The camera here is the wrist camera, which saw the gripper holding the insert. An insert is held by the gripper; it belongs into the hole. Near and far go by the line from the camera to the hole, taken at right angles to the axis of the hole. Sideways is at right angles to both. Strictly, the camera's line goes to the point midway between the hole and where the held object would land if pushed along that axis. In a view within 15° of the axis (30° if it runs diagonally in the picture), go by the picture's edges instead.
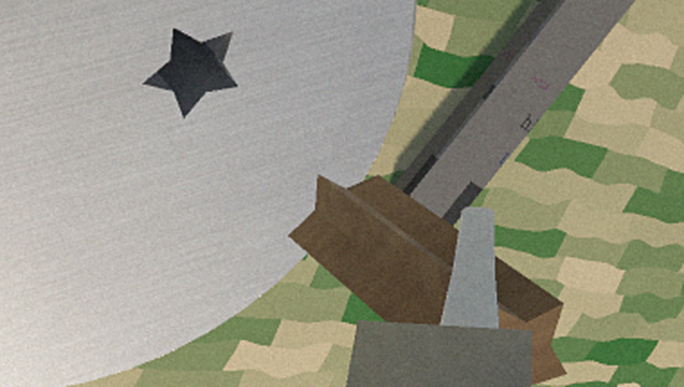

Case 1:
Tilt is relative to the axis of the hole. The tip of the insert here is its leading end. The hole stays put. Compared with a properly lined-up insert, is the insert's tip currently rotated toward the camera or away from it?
The tip is rotated 10° away from the camera.
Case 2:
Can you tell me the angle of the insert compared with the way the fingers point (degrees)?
36°
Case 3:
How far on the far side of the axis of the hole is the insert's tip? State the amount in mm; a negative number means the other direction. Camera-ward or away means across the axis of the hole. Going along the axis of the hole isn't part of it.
5.8
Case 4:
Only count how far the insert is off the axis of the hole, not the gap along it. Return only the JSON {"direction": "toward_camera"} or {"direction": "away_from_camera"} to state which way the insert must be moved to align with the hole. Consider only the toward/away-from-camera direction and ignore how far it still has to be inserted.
{"direction": "toward_camera"}
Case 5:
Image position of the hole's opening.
x=194, y=69
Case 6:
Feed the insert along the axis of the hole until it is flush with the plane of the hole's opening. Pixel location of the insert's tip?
x=220, y=83
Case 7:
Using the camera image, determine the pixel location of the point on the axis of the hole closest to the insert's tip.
x=313, y=205
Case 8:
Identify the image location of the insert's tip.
x=340, y=218
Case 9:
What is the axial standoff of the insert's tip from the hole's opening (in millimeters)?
45.9 mm
